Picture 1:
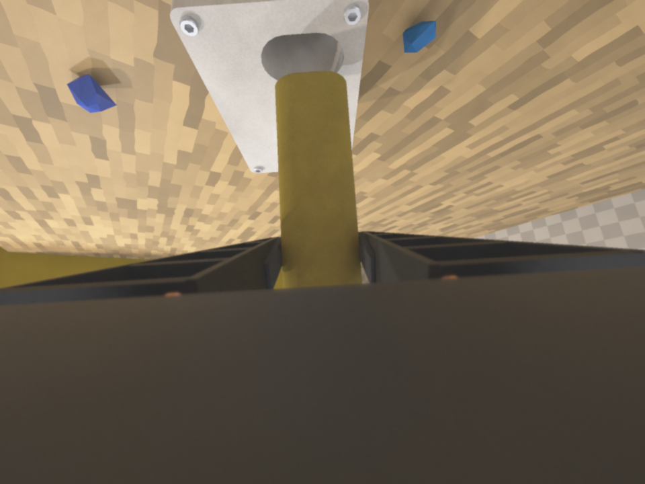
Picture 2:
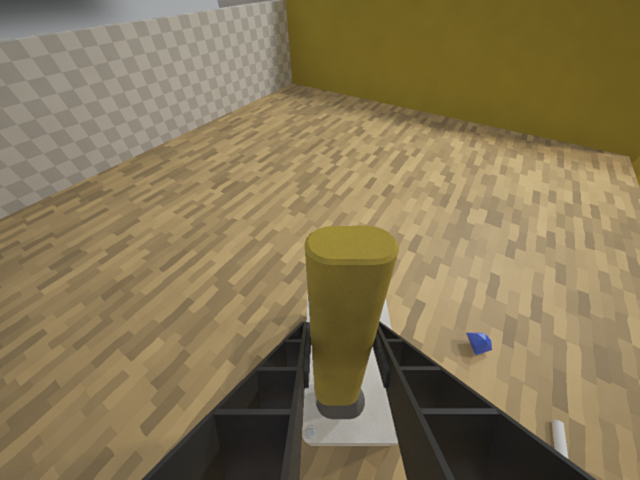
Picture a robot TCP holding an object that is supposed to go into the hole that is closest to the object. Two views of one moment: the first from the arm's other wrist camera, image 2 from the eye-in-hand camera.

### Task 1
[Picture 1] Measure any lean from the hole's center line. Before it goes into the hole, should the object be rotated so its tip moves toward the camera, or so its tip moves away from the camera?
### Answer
It should be rotated so its tip moves away from the camera.
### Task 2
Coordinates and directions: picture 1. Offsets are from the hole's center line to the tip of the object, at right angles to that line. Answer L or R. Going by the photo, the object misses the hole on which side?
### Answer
R
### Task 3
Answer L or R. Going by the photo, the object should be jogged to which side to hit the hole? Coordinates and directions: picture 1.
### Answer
L
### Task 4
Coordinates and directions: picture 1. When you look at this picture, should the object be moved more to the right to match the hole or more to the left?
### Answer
left
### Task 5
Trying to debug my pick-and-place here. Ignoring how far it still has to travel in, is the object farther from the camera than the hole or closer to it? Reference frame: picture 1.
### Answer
Farther
